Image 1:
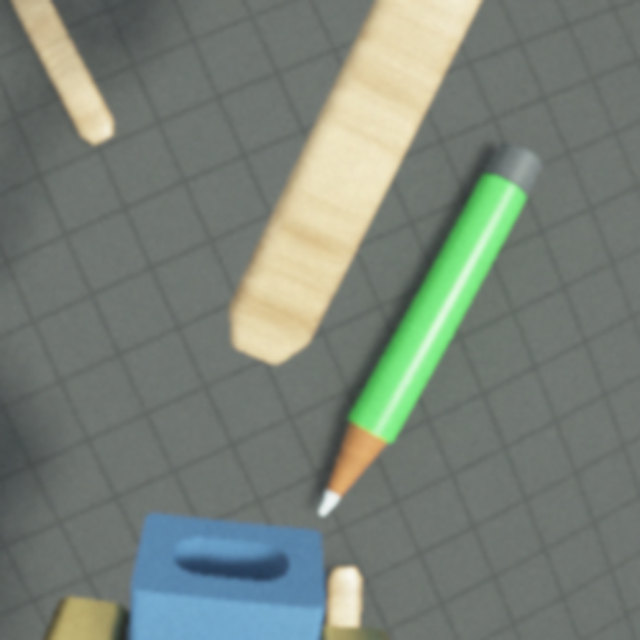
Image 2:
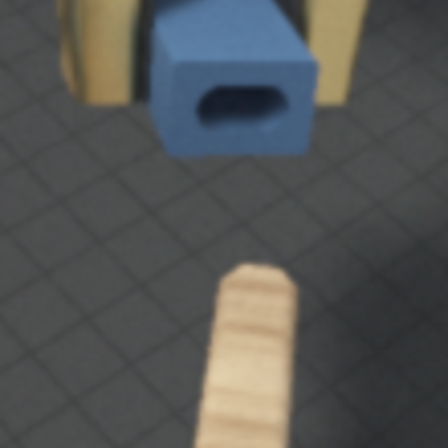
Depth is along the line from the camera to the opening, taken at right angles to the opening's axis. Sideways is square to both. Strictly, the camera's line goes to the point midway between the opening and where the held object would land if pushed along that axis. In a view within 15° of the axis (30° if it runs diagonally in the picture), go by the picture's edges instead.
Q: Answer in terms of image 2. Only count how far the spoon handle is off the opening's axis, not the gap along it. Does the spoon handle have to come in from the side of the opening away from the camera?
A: Yes

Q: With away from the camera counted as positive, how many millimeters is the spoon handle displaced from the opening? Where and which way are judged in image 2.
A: 13.5 mm

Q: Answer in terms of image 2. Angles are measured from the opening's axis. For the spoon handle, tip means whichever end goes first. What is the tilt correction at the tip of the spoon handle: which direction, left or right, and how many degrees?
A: Left, 16°

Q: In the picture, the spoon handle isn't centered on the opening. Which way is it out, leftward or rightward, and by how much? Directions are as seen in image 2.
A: Leftward, 8.2 mm

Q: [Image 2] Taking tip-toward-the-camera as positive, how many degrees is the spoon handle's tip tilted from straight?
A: -8 degrees

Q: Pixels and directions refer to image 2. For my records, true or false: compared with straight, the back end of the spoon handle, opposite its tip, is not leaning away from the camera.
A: True

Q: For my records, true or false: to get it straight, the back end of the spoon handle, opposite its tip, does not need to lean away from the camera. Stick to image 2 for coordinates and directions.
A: False
